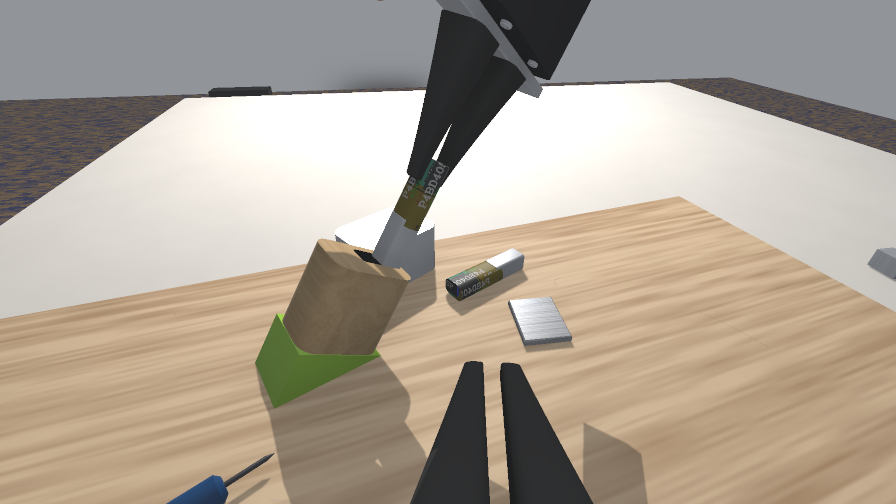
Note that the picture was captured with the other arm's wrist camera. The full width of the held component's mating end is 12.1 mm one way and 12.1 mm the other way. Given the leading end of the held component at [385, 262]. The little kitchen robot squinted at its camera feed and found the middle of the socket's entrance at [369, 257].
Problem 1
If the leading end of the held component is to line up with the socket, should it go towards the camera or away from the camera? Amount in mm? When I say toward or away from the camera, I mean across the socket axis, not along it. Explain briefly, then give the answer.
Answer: Tip at [385, 262], socket at [369, 257]
Gap along the axis ≈ 2.3 mm
Pushed straight in, it lands at [383, 266]
Its miss has a component of 1.8 px towards the camera
Scale that way ≈ 0.59 px/mm
Offset = 1.8 / 0.59 = 3.1 mm
Final answer: away, 3.1 mm
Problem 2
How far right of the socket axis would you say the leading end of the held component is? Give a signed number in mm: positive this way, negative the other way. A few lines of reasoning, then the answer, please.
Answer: Tip at [385, 262], socket at [369, 257]
Gap along the axis ≈ 2.3 mm
Pushed straight in, it lands at [383, 266]
Its miss has a component of 16.9 px right
Scale that way ≈ 2.04 px/mm
Offset = 16.9 / 2.04 = 8.3 mm
Final answer: 8.3
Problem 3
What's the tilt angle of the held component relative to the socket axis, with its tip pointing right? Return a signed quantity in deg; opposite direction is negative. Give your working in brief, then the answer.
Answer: Tip at [385, 262]
50 mm back along its center line: [430, 169]
If it were straight, that would be at [430, 169]
The difference has a component of 0.0 px right
At about 2.14 px/mm, that's 0.0 / 2.14 = 0.0 mm
Its back end leans asin(0.0 / 50) = 0° that way
Final answer: 0
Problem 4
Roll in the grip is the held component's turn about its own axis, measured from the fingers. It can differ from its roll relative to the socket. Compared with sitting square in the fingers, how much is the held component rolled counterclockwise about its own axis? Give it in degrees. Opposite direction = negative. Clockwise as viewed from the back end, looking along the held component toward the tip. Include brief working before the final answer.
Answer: Across its tip, its midline runs from [376, 260] to [394, 263]
Square in the fingers, that would run from [378, 261] to [392, 262]
So it's rolled about 15° clockwise
Final answer: -15
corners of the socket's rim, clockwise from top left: [351, 248], [374, 253], [386, 266], [363, 261]
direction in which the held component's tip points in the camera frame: [-0.45, 0.88, 0.17]
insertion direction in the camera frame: [-0.45, 0.88, 0.17]
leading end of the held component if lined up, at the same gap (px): [371, 253]
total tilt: 0°
